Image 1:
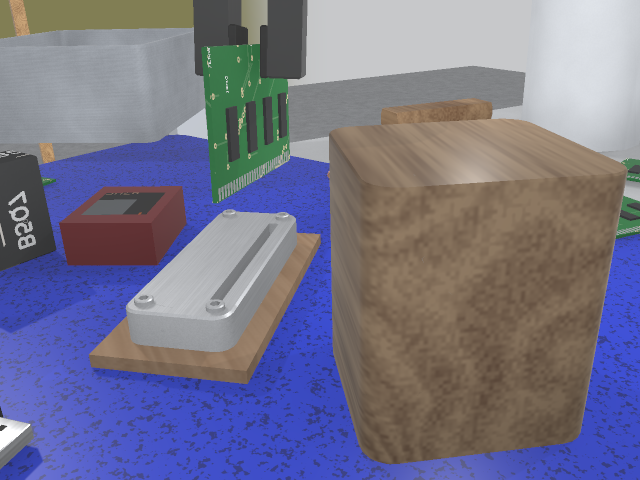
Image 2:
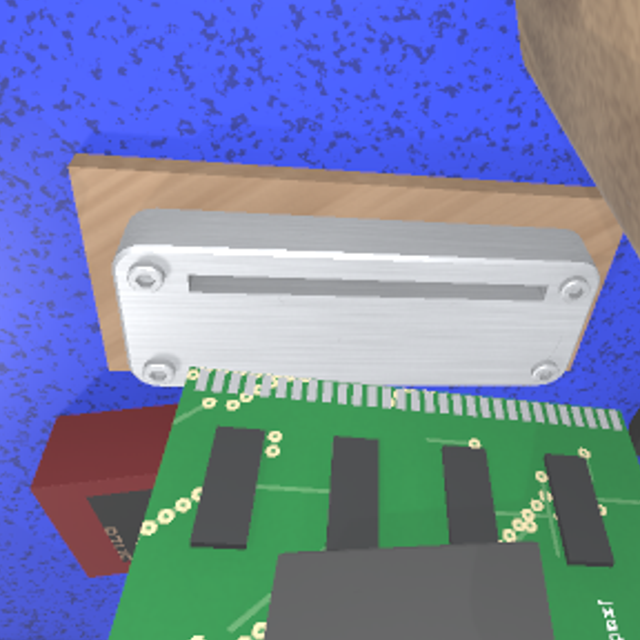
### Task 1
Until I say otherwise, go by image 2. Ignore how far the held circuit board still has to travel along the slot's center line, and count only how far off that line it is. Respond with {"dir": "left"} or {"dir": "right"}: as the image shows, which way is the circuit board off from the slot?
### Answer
{"dir": "right"}
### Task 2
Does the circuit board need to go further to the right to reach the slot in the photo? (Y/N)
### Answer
N
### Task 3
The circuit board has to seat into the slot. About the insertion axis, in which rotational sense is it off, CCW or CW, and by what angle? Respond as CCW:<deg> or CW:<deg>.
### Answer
CW:4
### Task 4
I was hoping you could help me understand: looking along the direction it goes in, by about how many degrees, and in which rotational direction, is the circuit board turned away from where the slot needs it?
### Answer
4° clockwise
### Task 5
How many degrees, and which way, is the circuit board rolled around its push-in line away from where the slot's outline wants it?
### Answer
4° clockwise.
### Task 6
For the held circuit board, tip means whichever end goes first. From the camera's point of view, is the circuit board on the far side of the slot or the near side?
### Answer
The near side
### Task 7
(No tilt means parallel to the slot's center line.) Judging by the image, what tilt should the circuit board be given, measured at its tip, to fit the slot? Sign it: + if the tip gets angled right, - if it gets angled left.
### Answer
-4°
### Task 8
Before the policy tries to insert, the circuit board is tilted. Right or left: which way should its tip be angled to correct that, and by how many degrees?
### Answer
Left, 4 degrees
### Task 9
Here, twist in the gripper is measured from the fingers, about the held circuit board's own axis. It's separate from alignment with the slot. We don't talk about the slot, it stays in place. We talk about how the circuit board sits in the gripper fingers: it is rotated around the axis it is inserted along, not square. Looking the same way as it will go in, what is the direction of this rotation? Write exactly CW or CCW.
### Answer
CW
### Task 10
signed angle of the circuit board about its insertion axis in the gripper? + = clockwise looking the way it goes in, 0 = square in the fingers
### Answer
+14°
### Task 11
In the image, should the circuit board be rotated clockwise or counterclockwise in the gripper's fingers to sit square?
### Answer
counterclockwise
